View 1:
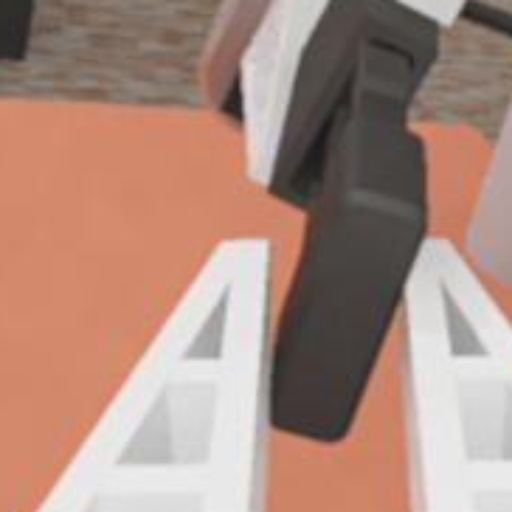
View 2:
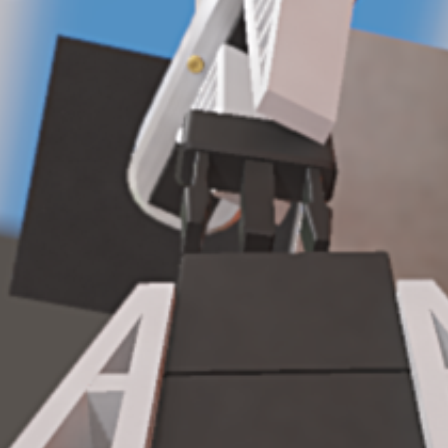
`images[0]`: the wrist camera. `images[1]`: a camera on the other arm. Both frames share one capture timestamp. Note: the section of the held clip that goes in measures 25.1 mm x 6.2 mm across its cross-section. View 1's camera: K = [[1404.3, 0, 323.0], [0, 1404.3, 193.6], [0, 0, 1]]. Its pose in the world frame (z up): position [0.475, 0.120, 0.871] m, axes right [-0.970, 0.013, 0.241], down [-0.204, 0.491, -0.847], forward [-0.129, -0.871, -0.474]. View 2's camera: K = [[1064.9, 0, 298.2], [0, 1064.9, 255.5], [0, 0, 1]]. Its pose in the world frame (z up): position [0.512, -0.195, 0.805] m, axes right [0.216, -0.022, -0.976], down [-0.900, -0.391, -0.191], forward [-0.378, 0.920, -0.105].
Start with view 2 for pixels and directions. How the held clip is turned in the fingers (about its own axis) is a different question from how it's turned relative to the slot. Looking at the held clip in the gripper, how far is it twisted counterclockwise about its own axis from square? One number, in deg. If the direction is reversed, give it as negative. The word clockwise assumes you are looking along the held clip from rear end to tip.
-18
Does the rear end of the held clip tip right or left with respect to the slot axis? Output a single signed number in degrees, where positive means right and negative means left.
-1
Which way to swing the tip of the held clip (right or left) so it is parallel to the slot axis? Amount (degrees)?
1° left
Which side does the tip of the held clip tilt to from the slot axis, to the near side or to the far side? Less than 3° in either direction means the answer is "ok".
ok
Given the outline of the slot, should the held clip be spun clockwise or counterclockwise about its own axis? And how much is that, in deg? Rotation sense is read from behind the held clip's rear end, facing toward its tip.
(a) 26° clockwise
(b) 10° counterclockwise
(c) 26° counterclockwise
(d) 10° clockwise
d
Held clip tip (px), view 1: (356, 128)
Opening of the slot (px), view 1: (350, 124)
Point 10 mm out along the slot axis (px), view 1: (345, 156)
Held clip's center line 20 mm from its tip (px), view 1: (351, 199)
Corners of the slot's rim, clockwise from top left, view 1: (372, 34), (418, 58), (329, 209), (285, 187)
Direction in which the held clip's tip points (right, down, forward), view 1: [0.05, -0.45, 0.89]
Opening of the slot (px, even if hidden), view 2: (286, 286)
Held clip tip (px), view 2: (256, 248)
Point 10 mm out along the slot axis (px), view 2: (285, 254)
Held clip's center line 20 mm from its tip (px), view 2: (256, 196)
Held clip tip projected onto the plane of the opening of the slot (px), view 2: (255, 282)
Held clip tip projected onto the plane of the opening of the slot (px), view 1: (361, 95)
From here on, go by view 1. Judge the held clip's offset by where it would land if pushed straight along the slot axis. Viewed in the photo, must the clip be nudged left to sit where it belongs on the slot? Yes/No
Yes
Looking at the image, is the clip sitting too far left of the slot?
No
